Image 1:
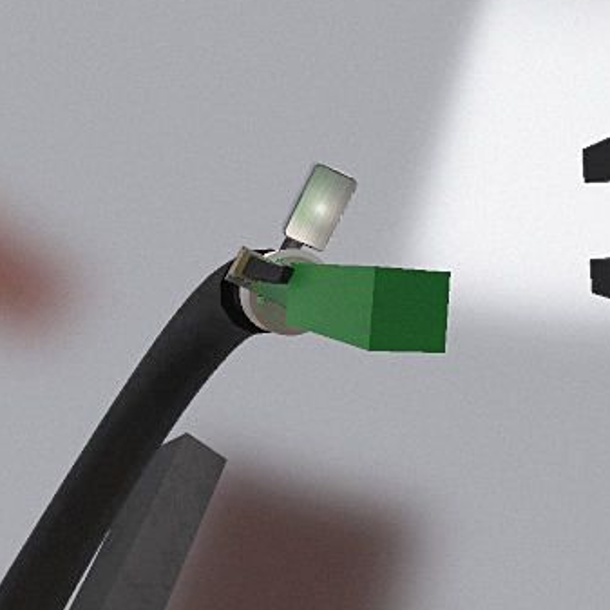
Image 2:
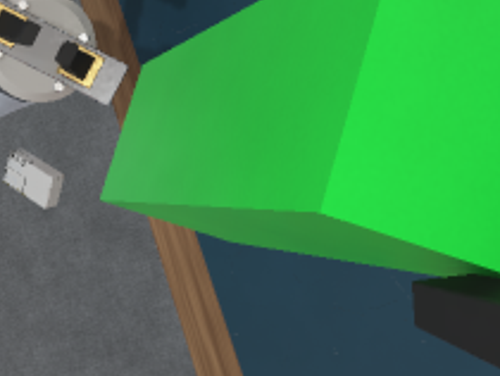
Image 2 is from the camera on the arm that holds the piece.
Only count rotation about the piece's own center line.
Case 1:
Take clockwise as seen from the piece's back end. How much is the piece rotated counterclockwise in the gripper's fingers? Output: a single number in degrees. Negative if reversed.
-22.1

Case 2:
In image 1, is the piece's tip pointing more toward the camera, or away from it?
Toward

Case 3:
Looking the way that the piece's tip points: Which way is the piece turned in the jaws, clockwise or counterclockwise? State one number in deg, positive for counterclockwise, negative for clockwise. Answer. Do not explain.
-22.1

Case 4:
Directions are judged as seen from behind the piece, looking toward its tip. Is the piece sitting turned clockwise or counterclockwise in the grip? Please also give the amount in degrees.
Clockwise, 22.1 degrees
